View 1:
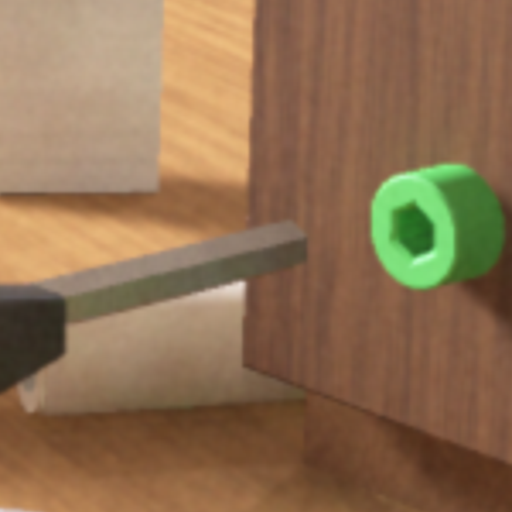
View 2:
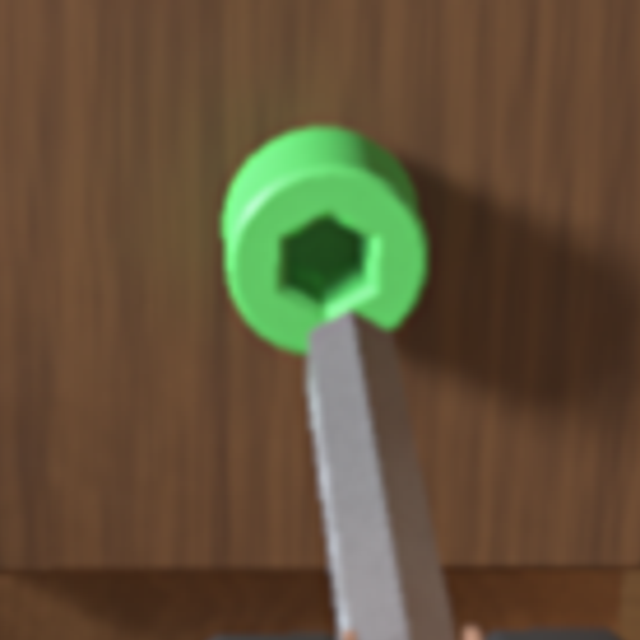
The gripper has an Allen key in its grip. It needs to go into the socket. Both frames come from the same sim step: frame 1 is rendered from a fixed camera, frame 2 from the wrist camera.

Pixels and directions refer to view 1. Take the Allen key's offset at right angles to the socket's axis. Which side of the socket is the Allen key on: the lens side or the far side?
the lens side
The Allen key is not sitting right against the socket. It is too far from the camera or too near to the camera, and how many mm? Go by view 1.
Too near to the camera, by 1.0 mm.
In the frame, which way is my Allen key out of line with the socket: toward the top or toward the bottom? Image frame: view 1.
top
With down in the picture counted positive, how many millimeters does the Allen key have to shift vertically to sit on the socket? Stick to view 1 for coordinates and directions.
2.1 mm
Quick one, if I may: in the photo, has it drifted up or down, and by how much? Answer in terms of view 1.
Up, 2.1 mm
